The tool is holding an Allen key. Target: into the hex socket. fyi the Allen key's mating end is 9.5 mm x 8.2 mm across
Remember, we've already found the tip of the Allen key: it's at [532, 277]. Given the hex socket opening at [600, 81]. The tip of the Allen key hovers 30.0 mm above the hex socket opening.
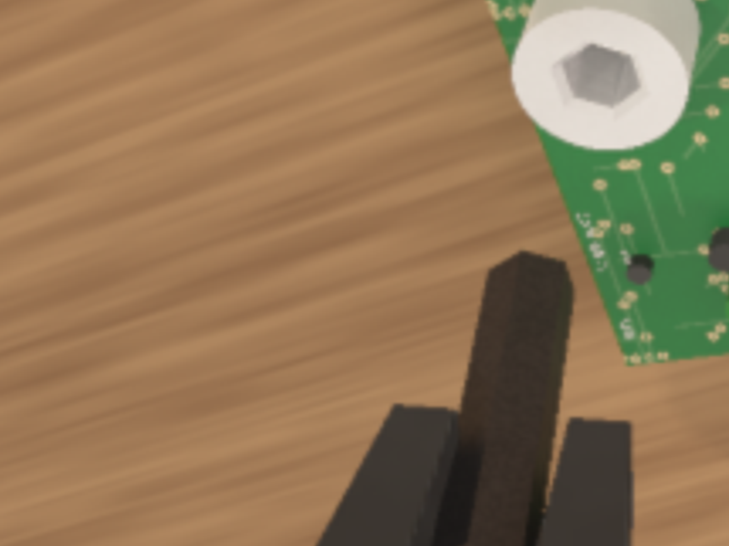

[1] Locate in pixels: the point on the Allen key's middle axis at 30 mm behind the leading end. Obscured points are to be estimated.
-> [488, 531]
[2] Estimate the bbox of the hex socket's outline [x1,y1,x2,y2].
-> [561, 49, 638, 112]
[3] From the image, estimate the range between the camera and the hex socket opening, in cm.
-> 18.4 cm
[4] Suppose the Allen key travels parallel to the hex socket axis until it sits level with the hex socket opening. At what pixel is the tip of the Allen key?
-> [584, 101]
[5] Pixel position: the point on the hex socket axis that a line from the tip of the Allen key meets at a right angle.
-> [550, 256]
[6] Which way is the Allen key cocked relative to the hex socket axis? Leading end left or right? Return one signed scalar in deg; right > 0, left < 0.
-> -5
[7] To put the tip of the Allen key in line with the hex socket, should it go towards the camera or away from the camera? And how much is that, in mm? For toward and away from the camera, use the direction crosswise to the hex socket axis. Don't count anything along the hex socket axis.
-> towards, 4 mm
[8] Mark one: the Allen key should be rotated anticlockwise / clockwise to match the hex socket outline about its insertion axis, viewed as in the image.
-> anticlockwise
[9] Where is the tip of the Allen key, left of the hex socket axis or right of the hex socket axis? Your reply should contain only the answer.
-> left
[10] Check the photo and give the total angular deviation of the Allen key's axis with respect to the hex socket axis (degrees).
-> 5°
